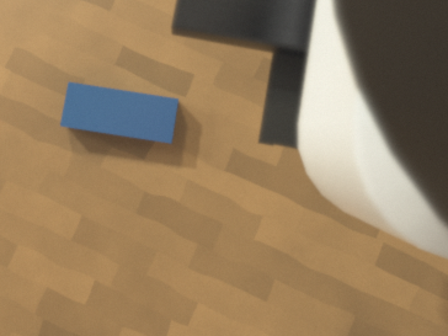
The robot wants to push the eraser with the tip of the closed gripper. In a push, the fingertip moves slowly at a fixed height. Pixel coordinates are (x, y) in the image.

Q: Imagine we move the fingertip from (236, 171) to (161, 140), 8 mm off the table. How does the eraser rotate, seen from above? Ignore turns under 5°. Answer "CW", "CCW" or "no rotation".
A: no rotation
